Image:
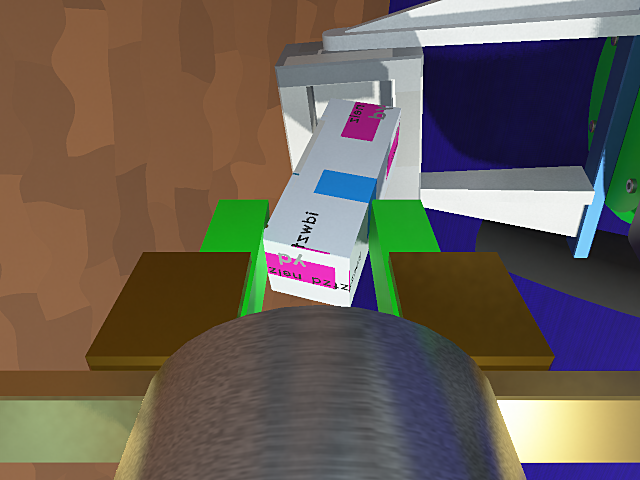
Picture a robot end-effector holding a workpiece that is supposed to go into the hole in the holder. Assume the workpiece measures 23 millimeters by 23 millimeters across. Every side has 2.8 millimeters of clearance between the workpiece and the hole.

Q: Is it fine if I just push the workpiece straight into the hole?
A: No. Swing the workpiece's back end 11 deg to the right and 13 deg nearer to the camera, pivoting on its tip. Turn it 6 deg anticlockwise, as seen from its back end. Shift the workpiece 4.7 mm to the left. Then guide it straight in.
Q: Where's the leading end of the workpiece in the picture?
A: [364, 131]
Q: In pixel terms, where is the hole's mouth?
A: [351, 123]
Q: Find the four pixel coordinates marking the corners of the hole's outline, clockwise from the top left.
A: [306, 86], [392, 80], [393, 158], [316, 161]
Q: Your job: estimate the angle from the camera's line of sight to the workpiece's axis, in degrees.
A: 40 deg
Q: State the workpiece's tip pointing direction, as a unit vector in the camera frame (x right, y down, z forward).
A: [0.30, -0.75, 0.59]
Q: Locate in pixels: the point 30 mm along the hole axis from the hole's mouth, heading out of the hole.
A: [346, 167]
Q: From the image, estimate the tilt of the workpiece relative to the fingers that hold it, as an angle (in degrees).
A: 26 deg
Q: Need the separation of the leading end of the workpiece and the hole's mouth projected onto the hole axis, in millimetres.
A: 6.5 mm
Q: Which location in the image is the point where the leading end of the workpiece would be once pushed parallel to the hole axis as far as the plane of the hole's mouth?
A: [365, 123]
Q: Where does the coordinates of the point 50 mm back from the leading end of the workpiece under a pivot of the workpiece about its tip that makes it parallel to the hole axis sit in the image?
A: [358, 219]
